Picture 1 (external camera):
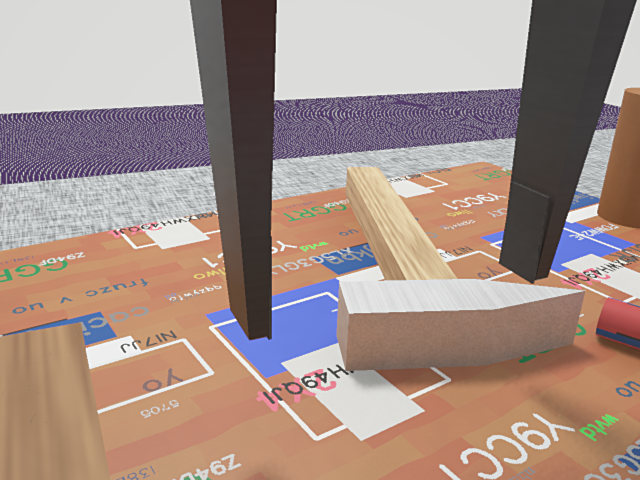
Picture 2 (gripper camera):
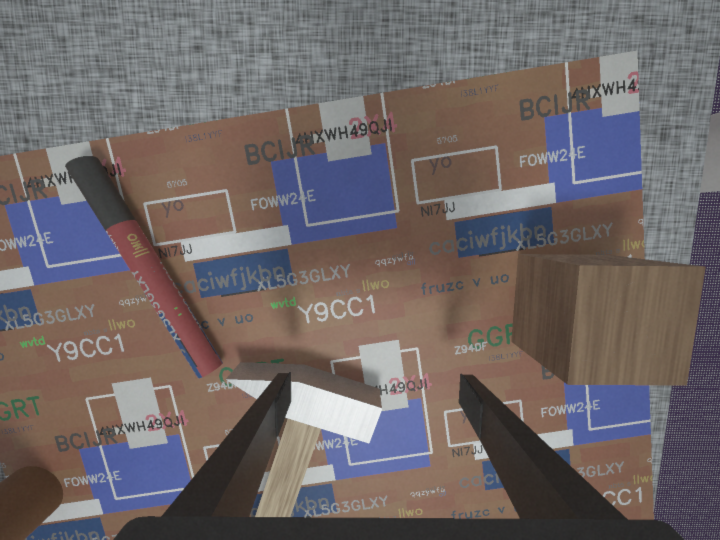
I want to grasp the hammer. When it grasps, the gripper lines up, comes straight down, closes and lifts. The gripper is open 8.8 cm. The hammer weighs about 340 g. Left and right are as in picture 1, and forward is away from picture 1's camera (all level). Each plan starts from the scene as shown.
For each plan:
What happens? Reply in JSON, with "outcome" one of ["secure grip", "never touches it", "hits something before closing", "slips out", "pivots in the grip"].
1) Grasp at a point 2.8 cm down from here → {"outcome": "hits something before closing"}
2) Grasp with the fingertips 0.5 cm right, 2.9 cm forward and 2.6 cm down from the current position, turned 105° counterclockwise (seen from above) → {"outcome": "secure grip"}
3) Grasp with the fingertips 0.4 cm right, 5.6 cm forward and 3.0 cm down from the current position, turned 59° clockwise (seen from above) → {"outcome": "hits something before closing"}
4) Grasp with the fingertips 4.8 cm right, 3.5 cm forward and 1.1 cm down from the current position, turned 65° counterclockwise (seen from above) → {"outcome": "never touches it"}
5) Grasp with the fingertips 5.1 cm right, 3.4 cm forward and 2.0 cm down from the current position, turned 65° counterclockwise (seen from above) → {"outcome": "secure grip"}
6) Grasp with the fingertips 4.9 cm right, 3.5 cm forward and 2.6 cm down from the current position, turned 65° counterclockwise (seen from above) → {"outcome": "secure grip"}
